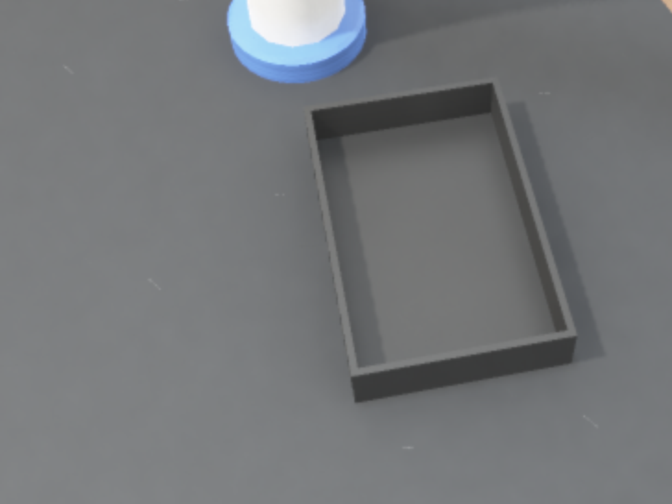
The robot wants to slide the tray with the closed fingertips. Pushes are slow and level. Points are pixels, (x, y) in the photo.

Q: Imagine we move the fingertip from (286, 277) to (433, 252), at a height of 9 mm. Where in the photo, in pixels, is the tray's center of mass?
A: (431, 235)

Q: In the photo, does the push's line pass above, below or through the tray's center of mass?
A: Below it

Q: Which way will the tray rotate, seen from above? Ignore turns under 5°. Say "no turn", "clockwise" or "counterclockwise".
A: counterclockwise
